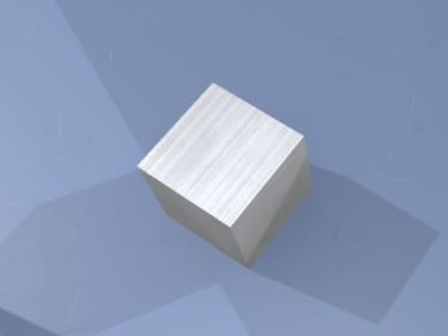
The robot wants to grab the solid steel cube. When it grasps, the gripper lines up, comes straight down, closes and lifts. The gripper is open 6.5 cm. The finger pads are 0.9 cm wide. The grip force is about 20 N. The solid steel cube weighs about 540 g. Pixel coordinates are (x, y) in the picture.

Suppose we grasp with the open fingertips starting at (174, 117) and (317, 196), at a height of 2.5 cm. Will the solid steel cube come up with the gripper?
Yes.
